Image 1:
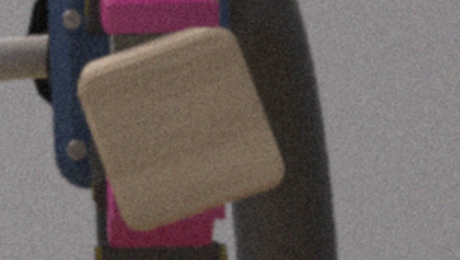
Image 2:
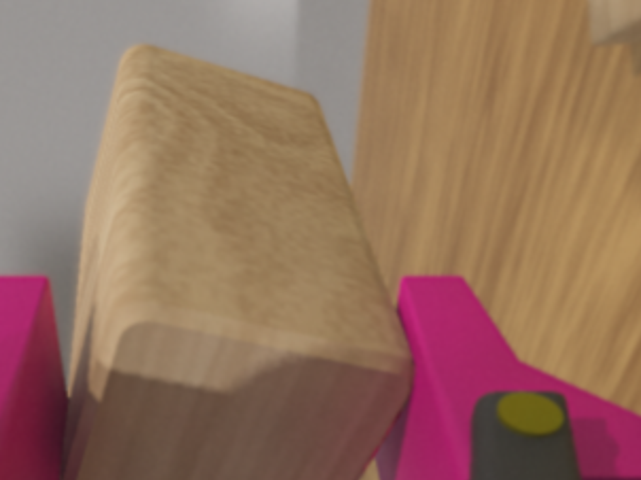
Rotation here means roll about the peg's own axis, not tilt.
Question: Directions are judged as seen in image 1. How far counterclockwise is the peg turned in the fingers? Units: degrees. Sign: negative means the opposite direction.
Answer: 18
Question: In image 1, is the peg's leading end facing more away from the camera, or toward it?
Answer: toward
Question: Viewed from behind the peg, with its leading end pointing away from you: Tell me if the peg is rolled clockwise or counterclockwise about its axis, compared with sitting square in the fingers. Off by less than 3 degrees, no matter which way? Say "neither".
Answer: clockwise
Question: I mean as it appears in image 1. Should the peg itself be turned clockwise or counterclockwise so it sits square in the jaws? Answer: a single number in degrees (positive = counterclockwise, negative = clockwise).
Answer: -18
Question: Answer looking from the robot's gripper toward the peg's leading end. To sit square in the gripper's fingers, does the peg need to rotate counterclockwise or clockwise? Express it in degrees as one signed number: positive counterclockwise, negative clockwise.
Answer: 18
